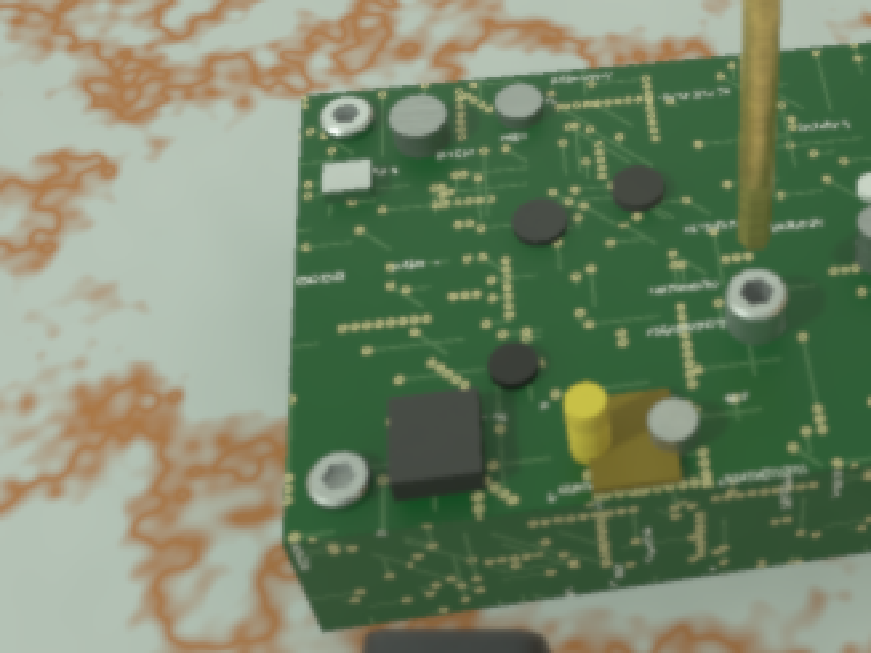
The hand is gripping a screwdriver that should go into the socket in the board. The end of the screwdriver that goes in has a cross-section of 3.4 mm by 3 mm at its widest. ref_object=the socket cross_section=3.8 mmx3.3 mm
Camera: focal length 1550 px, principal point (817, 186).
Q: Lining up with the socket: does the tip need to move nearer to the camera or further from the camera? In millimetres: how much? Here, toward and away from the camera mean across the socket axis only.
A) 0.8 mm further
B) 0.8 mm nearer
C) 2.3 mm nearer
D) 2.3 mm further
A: C
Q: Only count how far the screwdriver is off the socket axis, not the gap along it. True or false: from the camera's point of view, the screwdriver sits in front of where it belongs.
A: False
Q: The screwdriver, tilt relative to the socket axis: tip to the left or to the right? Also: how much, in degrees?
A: 0.3 degrees left
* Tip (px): (754, 239)
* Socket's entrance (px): (756, 291)
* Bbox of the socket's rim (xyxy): [739, 278, 774, 305]
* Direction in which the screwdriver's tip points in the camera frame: [-0.05, 0.64, 0.76]
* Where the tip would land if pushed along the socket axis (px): (753, 274)
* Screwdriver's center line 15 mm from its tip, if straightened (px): (756, 141)
